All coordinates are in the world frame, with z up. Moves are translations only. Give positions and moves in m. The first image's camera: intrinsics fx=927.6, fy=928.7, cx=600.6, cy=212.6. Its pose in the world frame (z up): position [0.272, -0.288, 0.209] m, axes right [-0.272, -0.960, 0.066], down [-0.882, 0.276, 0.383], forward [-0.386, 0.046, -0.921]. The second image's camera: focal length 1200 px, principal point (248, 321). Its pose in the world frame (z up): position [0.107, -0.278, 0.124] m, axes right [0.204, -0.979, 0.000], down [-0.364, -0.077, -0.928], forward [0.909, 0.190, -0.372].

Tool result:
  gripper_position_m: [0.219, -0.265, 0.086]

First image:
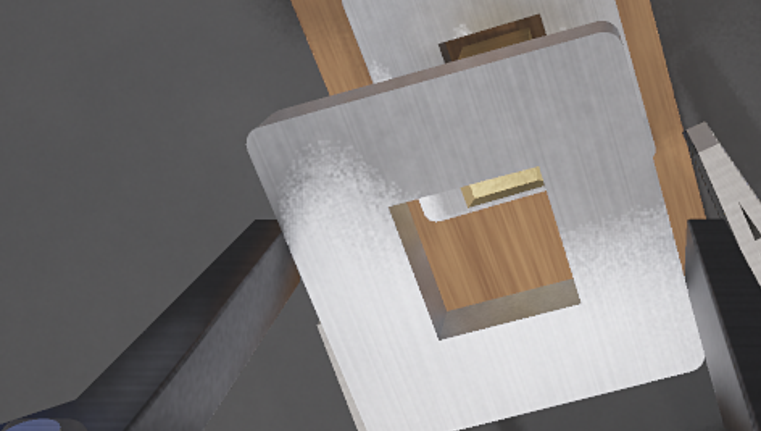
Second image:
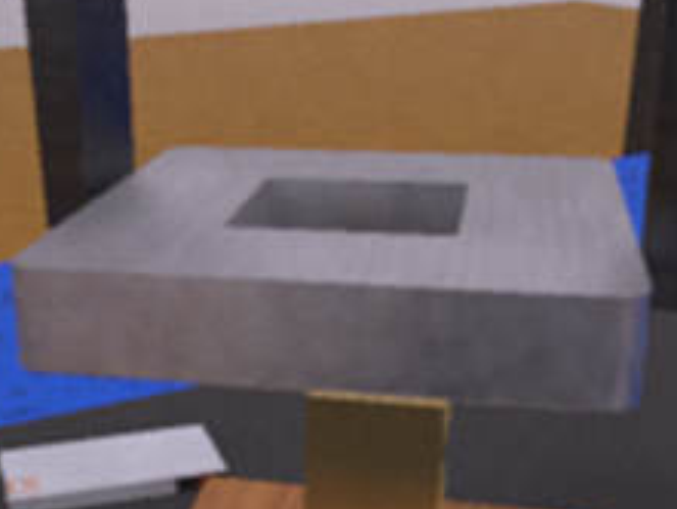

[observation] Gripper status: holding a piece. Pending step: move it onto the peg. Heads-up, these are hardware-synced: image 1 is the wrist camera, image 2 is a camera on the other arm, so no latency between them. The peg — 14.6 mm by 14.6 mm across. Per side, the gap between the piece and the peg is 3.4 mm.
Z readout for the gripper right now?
0.086 m

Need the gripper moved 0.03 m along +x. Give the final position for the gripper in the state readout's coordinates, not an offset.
[0.249, -0.265, 0.086]
